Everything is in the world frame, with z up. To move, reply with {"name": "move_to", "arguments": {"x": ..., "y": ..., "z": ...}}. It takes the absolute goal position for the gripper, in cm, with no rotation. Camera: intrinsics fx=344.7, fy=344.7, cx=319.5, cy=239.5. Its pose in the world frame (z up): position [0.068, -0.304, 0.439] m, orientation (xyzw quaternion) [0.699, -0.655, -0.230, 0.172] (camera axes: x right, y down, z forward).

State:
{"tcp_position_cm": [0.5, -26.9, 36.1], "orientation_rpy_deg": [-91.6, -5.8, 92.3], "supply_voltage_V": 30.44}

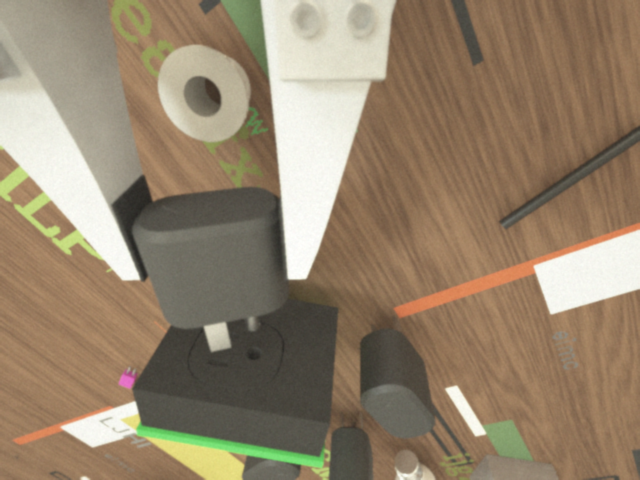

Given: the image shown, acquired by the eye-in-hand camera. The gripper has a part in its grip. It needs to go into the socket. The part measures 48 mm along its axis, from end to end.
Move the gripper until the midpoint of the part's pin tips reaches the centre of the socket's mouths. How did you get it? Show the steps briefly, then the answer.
Now at [0.5, -26.9, 36.1]
Move by [-1.3, 0.1, -0.2]
x: 0.5 - 1.3 = -0.8
y: -26.9 + 0.1 = -26.8
z: 36.1 - 0.2 = 35.9
Answer: {"name": "move_to", "arguments": {"x": -0.8, "y": -26.8, "z": 35.9}}
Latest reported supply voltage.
30.44 V
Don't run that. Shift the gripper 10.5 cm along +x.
{"name": "move_to", "arguments": {"x": 11.0, "y": -26.9, "z": 36.1}}
